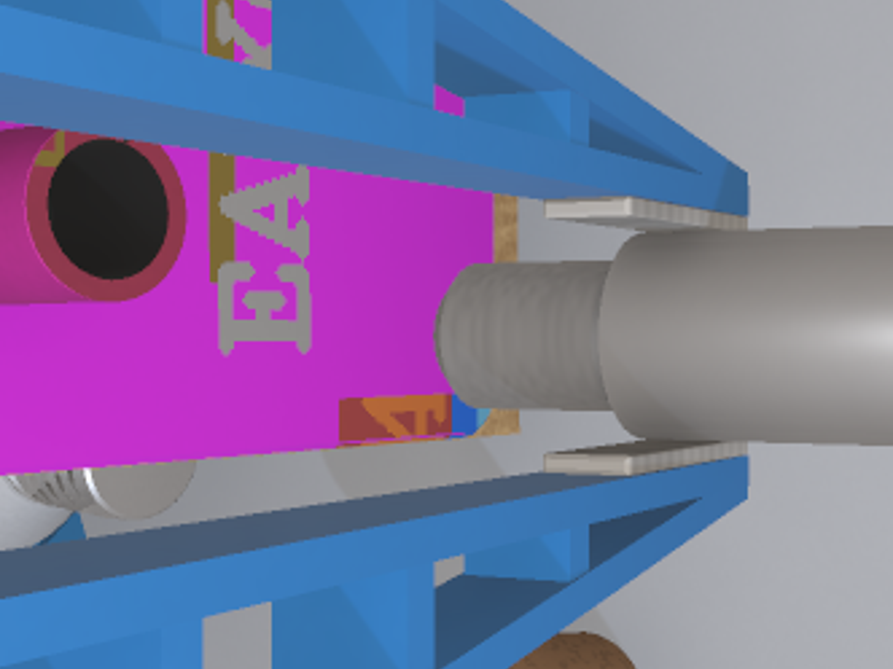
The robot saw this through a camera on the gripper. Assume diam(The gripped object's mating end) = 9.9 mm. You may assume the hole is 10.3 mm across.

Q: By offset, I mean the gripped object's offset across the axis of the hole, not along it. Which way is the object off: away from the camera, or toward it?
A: away

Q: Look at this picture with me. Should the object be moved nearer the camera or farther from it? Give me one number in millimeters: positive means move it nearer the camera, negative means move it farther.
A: +7 mm

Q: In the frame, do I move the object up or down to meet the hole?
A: up

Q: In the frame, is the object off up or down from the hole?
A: down

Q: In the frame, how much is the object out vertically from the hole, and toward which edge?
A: 10 mm, toward the bottom edge

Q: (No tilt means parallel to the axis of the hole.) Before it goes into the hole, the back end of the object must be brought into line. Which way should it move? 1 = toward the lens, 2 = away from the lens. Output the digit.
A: 1

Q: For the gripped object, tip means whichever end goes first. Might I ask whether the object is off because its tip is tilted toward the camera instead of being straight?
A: Yes
